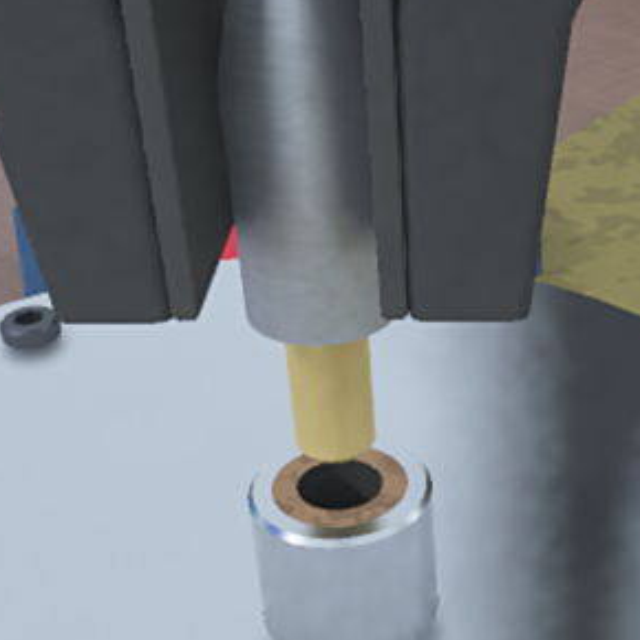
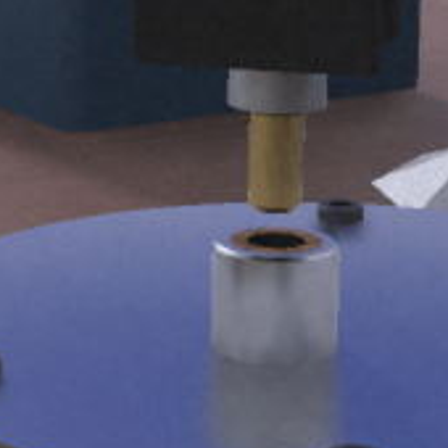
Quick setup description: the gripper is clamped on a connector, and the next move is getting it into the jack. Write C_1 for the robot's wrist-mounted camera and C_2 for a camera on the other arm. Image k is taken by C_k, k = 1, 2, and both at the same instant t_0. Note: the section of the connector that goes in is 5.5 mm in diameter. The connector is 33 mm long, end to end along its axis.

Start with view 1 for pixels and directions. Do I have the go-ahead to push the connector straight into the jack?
Yes. It's lined up and straight, so guide it straight in.
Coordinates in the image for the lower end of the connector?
[336, 447]
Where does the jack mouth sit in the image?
[339, 484]
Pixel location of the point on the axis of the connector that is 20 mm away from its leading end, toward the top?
[311, 175]
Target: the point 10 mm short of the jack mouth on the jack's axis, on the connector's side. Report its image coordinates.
[328, 362]
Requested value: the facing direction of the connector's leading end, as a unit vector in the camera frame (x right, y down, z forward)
[0.02, 0.83, 0.56]
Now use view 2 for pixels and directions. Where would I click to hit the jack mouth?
[276, 240]
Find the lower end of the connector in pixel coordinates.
[275, 209]
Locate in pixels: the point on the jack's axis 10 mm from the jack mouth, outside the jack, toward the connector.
[278, 145]
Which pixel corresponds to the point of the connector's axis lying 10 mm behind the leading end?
[277, 113]
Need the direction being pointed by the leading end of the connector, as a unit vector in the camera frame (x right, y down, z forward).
[-0.01, 0.99, 0.14]
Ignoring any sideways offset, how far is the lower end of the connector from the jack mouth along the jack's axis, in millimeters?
3.3 mm
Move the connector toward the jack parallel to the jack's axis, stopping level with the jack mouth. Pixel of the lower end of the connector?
[274, 240]
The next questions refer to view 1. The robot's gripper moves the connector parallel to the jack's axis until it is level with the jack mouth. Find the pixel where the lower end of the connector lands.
[340, 486]
